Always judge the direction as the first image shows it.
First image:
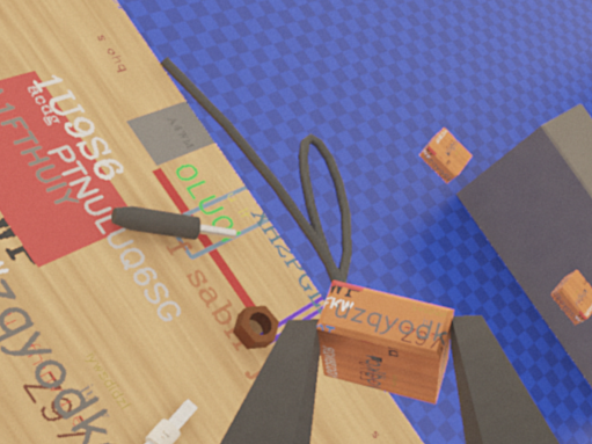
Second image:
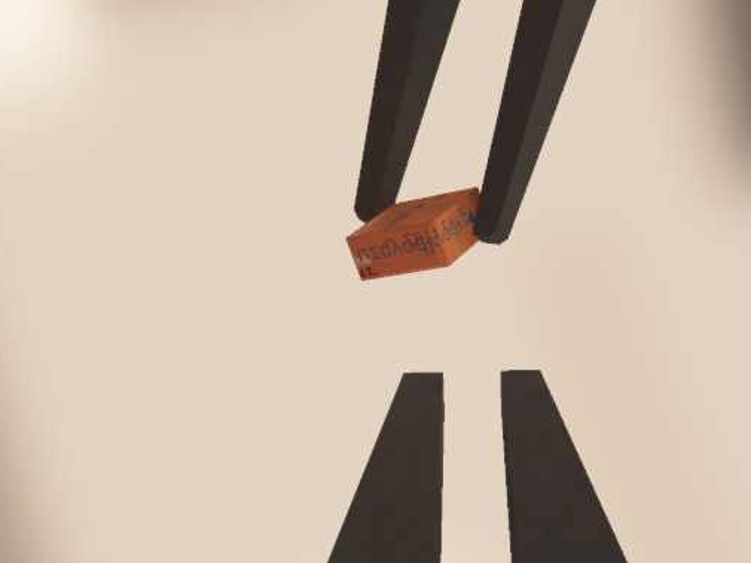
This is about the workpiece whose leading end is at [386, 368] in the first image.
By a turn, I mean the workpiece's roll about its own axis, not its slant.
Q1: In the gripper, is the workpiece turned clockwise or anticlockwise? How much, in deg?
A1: 17 deg clockwise
